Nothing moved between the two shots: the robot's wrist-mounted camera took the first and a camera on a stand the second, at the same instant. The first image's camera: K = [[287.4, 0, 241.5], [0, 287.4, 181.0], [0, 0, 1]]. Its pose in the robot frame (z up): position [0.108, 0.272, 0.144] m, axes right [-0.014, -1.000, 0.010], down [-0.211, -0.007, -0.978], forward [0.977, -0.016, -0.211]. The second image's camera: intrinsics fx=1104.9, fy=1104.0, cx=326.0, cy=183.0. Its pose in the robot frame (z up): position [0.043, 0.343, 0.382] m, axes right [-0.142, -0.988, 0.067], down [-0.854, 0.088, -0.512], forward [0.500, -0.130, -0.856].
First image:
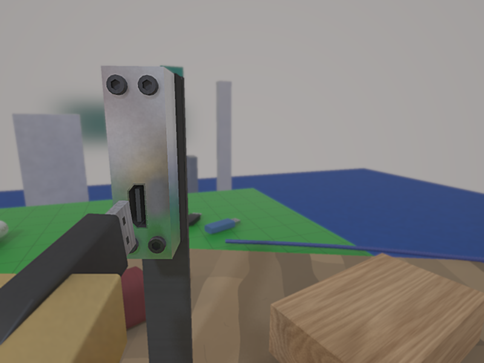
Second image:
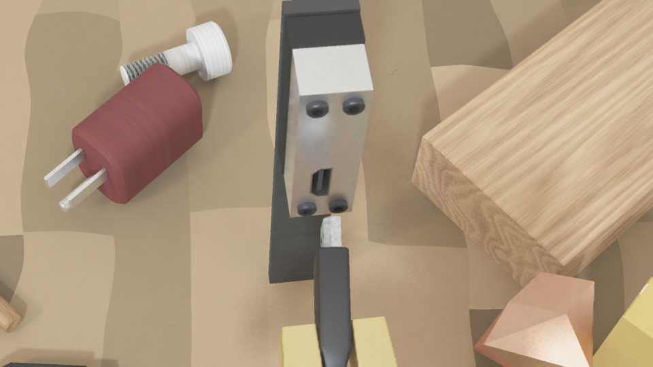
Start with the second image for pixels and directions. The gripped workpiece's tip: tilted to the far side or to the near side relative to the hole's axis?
near side

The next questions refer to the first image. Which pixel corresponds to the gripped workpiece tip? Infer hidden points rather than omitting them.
[125, 222]

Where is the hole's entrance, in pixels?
[137, 206]

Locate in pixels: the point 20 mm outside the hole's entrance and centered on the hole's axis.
[111, 229]

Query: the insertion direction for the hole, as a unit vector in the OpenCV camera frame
[-0.01, -0.21, 0.98]

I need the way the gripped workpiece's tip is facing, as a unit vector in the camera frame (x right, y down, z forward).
[0.09, -0.40, 0.91]

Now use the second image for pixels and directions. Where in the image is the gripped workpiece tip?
[330, 223]

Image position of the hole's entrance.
[320, 182]

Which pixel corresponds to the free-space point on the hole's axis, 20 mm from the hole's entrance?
[330, 245]

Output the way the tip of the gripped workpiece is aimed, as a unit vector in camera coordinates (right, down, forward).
[-0.02, -0.94, 0.33]

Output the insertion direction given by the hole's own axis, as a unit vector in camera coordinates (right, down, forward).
[-0.14, -0.85, 0.50]

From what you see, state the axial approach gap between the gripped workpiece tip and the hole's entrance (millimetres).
12.8

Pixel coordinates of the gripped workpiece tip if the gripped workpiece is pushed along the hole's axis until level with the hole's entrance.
[323, 183]

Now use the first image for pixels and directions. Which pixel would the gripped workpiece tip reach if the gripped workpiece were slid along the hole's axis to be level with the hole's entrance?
[140, 208]

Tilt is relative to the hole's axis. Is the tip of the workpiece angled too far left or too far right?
Too far right

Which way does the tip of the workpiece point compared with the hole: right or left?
Right
